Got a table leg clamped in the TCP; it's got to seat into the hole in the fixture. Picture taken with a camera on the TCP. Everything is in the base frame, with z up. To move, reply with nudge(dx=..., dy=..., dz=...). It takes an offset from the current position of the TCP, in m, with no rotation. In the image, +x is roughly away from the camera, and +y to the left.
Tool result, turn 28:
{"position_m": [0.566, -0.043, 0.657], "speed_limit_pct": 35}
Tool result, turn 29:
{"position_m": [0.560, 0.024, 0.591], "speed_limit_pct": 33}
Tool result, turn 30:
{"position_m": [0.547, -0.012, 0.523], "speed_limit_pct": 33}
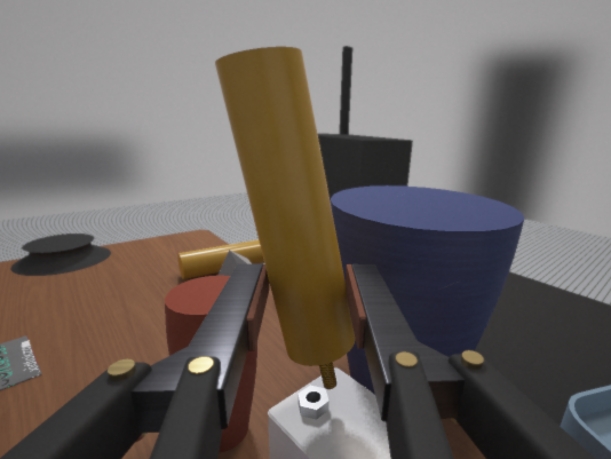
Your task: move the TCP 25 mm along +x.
nudge(dx=0.025, dy=0.000, dz=0.000)

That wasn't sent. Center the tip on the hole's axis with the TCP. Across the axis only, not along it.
nudge(dx=0.000, dy=0.007, dz=0.000)

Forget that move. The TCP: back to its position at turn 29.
nudge(dx=0.013, dy=0.036, dz=0.068)
